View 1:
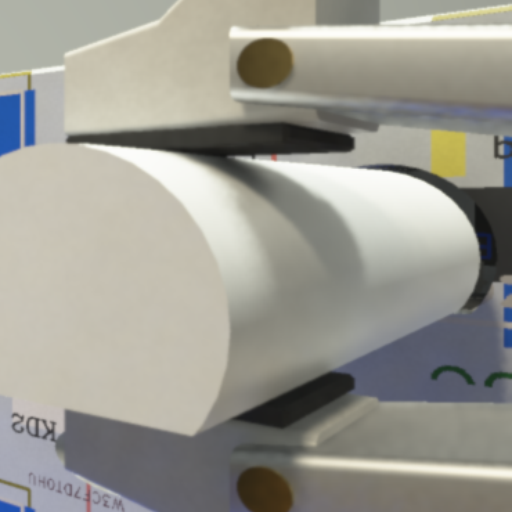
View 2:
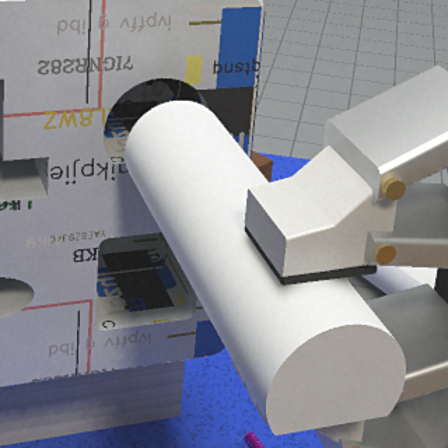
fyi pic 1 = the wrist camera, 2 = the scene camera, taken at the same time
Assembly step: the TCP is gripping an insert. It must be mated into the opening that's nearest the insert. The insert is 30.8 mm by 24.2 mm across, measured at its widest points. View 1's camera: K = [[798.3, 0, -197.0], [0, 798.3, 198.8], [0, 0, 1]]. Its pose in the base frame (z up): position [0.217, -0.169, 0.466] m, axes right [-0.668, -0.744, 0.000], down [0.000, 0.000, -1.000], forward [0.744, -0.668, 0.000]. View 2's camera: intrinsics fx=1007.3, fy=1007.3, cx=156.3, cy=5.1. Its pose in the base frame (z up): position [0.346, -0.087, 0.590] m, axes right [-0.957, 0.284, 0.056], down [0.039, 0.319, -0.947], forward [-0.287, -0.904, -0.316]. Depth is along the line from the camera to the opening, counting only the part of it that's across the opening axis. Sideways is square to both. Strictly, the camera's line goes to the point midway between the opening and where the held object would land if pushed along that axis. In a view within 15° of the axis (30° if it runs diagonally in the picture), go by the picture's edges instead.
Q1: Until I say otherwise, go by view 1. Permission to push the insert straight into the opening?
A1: Yes. It's lined up and straight, so slide it straight in.
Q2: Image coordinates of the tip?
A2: [370, 255]
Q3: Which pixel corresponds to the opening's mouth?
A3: [381, 252]
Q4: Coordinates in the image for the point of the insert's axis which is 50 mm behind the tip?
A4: [274, 271]
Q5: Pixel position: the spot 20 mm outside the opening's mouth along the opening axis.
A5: [351, 257]
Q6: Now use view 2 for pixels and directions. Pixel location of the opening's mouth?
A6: [157, 129]
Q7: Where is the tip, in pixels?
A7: [174, 147]
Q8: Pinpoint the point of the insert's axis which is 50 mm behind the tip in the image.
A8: [233, 236]
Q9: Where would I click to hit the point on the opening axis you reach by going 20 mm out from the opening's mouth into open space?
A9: [177, 159]
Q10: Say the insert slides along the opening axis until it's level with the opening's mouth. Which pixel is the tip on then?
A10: [161, 128]
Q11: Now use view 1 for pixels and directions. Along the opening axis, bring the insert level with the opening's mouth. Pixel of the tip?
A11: [389, 251]
